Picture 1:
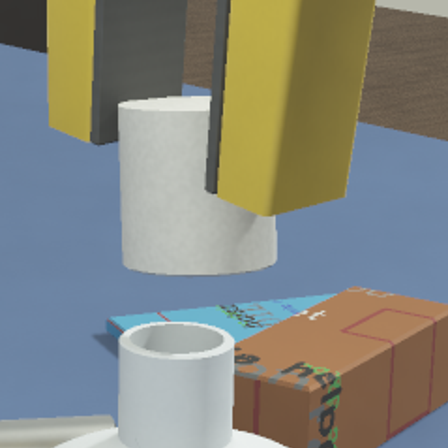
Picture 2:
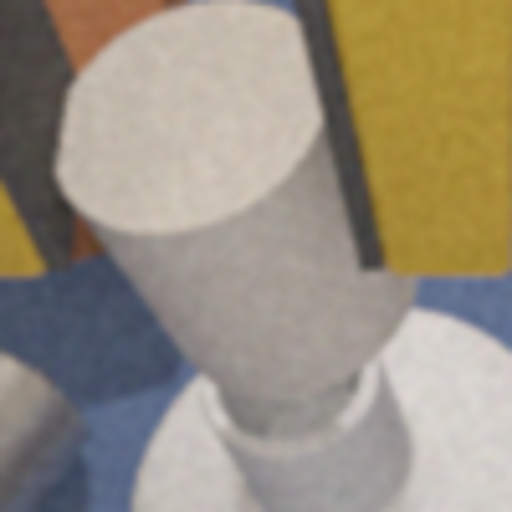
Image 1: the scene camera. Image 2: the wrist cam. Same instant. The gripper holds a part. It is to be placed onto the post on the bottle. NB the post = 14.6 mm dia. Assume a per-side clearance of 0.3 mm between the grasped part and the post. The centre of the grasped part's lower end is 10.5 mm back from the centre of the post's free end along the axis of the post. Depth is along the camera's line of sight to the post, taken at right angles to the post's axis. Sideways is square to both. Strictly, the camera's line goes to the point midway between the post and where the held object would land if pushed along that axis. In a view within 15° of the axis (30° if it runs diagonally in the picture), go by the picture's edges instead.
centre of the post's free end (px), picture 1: (177, 338)
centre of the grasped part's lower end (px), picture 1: (199, 263)
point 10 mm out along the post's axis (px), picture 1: (178, 261)
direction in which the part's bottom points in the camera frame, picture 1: [0.01, 0.97, 0.25]
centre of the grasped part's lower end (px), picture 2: (297, 293)
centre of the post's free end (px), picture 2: (288, 375)
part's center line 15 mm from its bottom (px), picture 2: (216, 158)
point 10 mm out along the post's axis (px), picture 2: (252, 303)
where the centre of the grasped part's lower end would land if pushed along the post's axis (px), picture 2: (332, 369)
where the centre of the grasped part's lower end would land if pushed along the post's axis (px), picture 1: (197, 344)
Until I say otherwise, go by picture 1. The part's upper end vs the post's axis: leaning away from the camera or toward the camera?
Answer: away
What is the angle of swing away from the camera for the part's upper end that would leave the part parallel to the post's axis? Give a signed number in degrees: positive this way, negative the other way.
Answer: -6
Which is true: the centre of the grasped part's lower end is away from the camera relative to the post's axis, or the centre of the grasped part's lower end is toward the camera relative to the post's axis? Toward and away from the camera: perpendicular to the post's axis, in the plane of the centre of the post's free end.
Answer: toward
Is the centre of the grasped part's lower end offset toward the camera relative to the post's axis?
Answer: yes
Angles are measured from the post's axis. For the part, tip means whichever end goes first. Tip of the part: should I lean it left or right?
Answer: Left.
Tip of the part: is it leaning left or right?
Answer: Right.
